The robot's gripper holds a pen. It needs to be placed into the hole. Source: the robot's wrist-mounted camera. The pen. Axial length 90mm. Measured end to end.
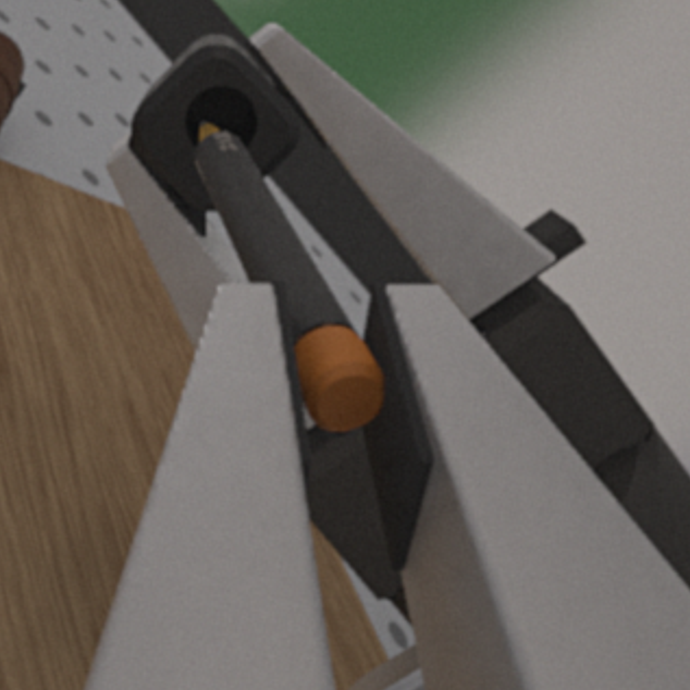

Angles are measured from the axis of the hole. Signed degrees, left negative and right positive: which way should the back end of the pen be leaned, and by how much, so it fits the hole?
-11°

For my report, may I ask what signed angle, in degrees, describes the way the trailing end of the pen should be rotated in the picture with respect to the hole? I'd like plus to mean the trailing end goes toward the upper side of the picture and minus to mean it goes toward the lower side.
+11°

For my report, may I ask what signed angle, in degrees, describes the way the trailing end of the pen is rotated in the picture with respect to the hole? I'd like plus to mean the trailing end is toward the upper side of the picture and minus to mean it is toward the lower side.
-11°

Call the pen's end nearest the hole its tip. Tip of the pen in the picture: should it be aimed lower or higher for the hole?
lower

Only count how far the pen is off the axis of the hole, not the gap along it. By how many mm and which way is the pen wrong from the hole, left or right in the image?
3.6 mm left

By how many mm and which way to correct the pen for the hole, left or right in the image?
3.6 mm right

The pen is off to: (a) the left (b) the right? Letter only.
a
